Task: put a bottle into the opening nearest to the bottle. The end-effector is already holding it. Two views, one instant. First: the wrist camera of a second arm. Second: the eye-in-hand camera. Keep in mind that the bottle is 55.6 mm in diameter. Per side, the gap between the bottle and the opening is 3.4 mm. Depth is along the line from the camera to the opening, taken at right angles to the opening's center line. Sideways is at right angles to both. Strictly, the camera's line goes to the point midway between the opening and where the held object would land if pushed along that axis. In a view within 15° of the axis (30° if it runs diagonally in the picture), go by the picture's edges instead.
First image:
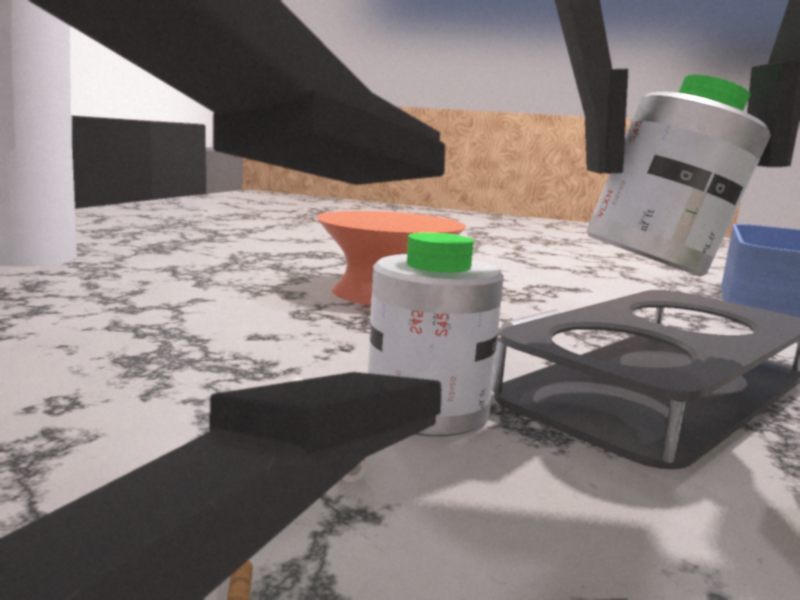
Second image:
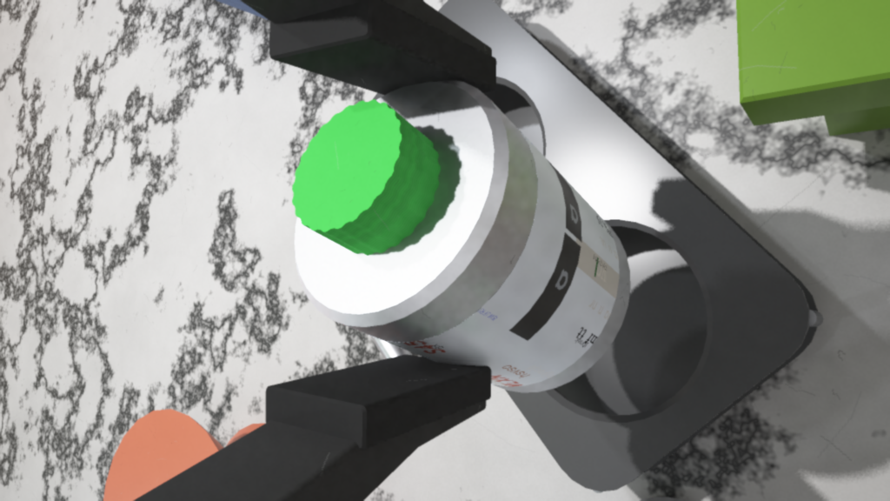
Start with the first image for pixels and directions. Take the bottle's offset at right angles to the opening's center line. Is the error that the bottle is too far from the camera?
Yes
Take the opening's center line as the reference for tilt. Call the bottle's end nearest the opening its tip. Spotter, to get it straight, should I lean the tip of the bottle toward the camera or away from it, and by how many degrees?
Away from the camera, 8°
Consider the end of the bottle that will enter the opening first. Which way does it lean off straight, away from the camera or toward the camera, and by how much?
Toward the camera, 8°
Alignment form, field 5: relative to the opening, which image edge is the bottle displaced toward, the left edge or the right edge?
Right edge
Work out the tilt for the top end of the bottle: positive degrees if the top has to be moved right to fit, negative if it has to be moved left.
-14°
